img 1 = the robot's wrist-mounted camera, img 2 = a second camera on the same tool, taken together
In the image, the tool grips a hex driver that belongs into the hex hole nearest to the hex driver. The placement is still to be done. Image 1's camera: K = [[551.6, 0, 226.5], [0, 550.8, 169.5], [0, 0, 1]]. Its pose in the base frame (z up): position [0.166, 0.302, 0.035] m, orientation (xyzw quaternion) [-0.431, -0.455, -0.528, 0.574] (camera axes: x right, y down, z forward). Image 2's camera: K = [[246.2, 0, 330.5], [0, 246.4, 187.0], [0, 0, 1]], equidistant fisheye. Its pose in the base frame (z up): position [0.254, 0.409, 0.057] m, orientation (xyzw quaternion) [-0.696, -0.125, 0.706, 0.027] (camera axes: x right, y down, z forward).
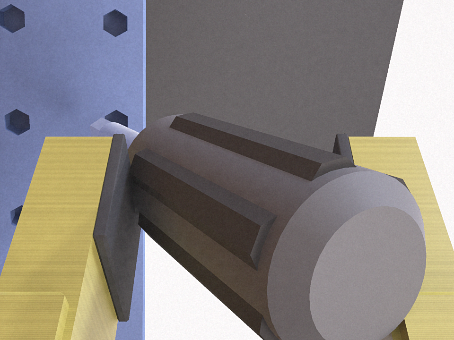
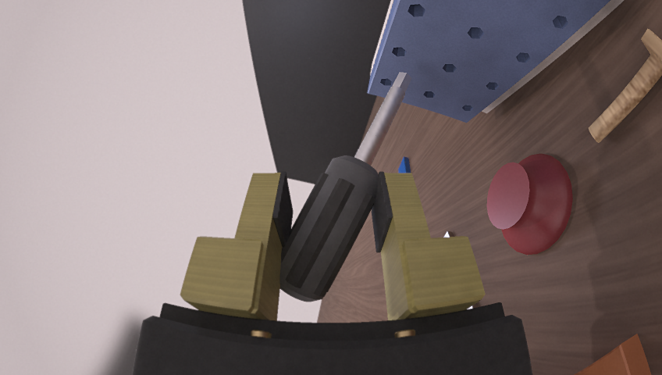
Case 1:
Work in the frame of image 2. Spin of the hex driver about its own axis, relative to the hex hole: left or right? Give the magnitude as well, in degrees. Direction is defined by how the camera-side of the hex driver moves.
2 deg left
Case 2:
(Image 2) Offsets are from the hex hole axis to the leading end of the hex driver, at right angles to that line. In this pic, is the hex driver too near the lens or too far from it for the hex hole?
Too far
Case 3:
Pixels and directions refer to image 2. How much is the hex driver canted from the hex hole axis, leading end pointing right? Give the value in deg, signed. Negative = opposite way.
15
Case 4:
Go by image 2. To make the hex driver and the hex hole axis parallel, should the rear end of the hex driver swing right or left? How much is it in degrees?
15 deg right
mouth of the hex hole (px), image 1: (116, 122)
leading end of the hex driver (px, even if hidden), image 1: (101, 130)
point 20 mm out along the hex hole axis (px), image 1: (118, 135)
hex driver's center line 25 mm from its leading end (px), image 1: (131, 147)
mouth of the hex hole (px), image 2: (399, 51)
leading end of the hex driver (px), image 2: (405, 76)
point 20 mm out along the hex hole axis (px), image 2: (395, 82)
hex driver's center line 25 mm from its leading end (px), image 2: (384, 117)
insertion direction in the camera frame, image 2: [0.21, -0.96, 0.17]
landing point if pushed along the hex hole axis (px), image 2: (406, 54)
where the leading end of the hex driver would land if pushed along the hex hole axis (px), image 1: (102, 122)
